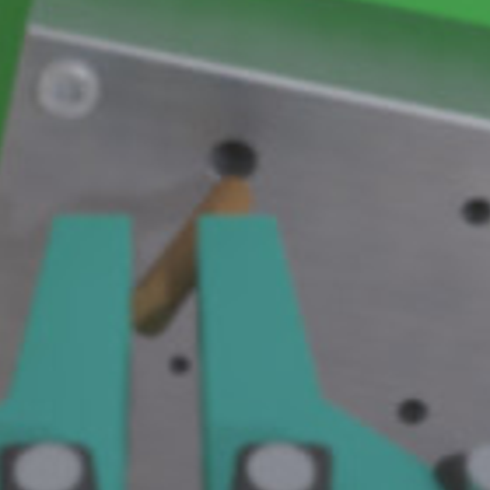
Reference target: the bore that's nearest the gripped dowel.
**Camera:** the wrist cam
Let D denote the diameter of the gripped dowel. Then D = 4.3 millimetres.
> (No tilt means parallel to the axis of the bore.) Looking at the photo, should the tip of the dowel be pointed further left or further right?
It should be pointed further left.
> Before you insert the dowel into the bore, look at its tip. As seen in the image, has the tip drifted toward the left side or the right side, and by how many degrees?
The right side, 17 degrees
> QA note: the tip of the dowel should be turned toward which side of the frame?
Left
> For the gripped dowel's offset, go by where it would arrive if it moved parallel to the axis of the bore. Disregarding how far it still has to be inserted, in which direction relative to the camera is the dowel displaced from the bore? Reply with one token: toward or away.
away
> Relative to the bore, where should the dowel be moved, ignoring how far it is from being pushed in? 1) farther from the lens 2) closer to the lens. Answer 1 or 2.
2
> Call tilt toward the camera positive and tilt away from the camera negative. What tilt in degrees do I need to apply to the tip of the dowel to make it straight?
+13°
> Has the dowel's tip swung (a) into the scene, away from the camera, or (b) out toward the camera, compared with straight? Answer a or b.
a
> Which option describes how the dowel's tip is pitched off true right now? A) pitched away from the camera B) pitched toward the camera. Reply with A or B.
A
